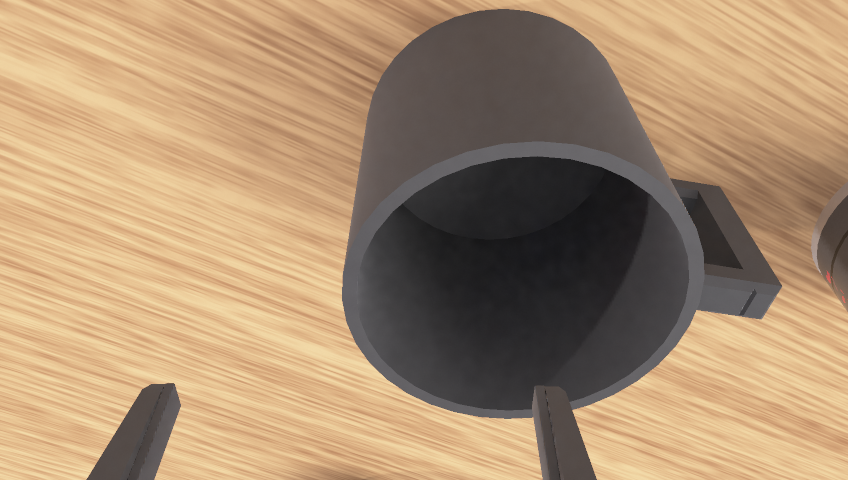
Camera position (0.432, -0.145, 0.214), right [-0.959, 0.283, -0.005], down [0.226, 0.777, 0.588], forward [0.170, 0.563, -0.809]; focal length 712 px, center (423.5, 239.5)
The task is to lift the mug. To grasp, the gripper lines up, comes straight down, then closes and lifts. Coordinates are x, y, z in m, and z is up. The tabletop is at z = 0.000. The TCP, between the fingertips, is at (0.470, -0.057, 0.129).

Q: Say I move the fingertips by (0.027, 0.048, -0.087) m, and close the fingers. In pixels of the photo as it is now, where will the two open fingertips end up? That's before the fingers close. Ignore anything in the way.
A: (253, 301) and (448, 302)

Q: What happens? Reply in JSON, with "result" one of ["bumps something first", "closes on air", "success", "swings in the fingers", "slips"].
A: {"result": "bumps something first"}

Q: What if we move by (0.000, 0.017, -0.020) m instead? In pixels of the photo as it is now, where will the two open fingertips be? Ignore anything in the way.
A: (243, 372) and (537, 374)

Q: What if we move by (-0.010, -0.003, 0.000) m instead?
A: (220, 370) and (584, 373)

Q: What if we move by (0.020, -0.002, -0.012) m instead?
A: (95, 360) and (418, 361)

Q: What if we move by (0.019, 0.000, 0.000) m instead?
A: (81, 413) and (426, 415)
